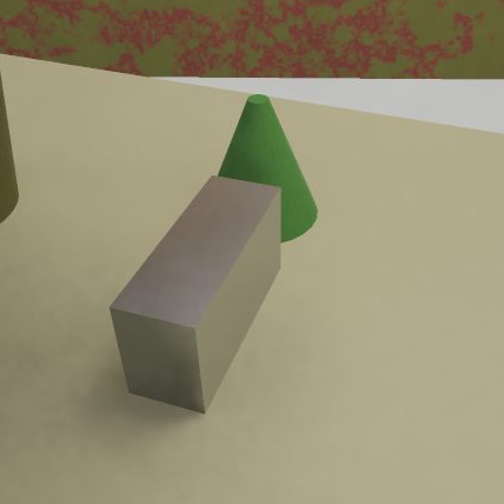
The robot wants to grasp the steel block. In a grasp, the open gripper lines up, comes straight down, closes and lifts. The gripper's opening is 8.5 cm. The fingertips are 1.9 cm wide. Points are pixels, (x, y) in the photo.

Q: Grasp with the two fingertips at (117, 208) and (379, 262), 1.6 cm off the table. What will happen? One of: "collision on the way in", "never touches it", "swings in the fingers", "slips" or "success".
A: success
